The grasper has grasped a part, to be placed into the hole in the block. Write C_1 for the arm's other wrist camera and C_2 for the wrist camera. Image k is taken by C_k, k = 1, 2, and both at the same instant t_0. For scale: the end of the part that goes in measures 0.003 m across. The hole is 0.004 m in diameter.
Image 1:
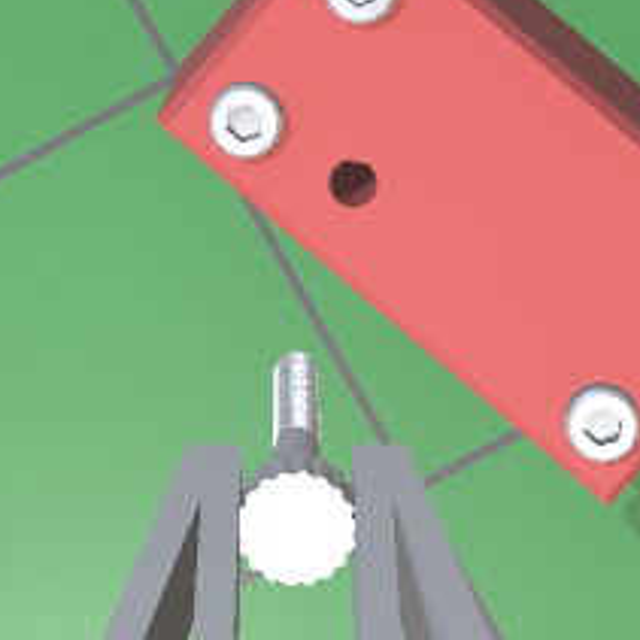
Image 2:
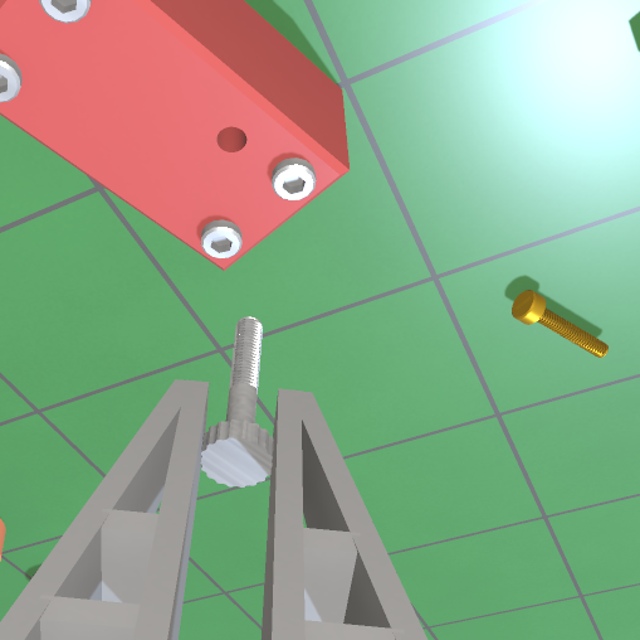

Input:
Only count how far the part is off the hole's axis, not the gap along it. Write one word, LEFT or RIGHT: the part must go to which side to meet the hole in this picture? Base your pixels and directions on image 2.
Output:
LEFT

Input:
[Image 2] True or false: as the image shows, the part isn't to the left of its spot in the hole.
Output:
True

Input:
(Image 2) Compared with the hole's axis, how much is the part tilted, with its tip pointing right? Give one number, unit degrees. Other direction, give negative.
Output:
+4

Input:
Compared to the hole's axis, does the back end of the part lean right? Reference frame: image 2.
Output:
No

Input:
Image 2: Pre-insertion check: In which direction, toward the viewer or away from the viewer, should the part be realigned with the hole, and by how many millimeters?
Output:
Away from the viewer, 1.9 mm

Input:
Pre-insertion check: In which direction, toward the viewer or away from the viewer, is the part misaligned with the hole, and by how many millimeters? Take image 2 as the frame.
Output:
Toward the viewer, 1.9 mm

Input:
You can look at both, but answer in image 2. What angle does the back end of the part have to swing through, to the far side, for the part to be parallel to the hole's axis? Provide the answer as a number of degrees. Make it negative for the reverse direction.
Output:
+5

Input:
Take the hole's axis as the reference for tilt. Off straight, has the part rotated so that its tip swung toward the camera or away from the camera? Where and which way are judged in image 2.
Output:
Away from the camera
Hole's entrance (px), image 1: [353, 183]
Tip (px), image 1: [296, 371]
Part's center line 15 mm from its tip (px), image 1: [296, 484]
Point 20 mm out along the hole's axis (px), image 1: [341, 263]
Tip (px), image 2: [249, 326]
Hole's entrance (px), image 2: [231, 139]
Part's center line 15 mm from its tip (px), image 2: [240, 424]
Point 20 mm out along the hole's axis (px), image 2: [229, 241]
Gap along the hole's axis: 36.0 mm
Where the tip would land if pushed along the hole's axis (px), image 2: [249, 127]
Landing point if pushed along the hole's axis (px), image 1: [325, 207]
